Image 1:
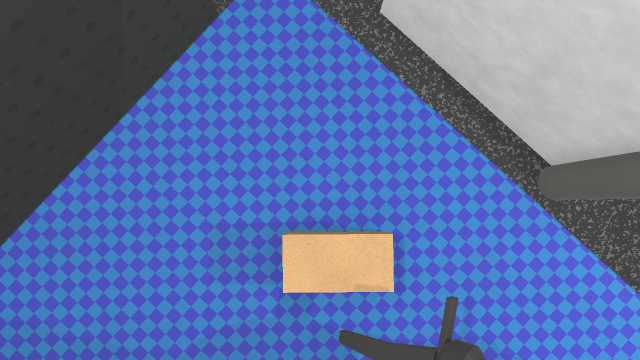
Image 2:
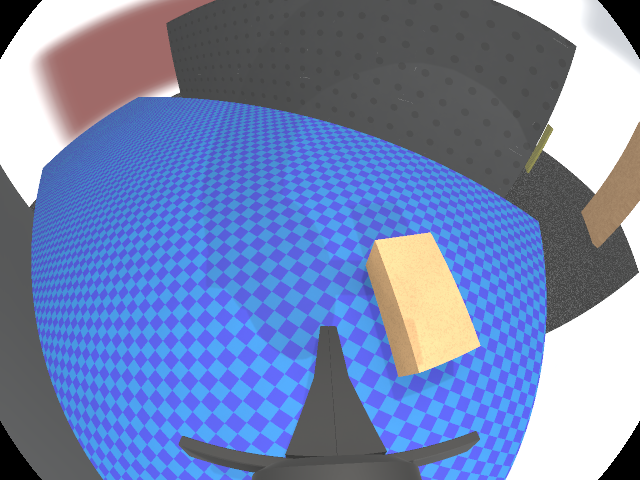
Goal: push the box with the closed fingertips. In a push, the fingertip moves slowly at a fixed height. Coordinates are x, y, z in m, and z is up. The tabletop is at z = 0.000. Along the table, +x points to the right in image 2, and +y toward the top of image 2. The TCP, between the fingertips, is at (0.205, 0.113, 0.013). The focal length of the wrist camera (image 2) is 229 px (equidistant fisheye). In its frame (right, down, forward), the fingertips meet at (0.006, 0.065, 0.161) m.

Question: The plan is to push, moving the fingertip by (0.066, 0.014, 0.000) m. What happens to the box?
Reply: It slides along with almost no turn.
